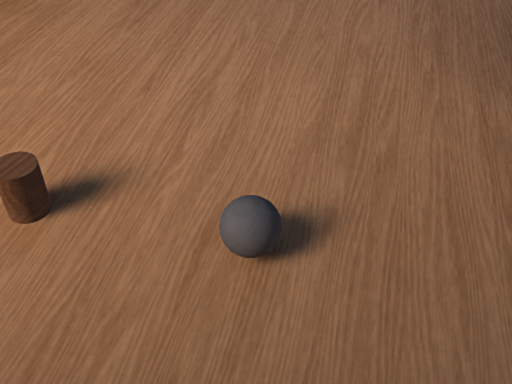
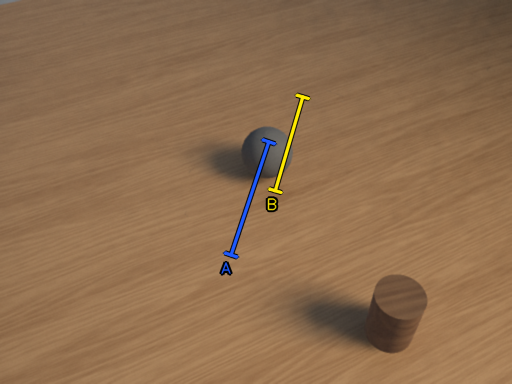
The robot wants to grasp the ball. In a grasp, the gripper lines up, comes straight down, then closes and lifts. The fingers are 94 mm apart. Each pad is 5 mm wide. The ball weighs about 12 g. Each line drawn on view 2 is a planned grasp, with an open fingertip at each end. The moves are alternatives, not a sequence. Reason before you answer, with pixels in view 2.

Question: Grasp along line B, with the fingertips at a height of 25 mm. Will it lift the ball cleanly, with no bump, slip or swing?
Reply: Open fingertips: [275, 190] and [302, 96]
Way in: clear.
The fingers overlap it by 4 mm from their tips.
They only catch its edge, so the first finger pushes it aside.
Answer: No.

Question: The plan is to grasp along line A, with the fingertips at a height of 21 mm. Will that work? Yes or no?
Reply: Open fingertips: [231, 254] and [268, 141]
Way in: a finger hits the ball at [270, 128].
Answer: No
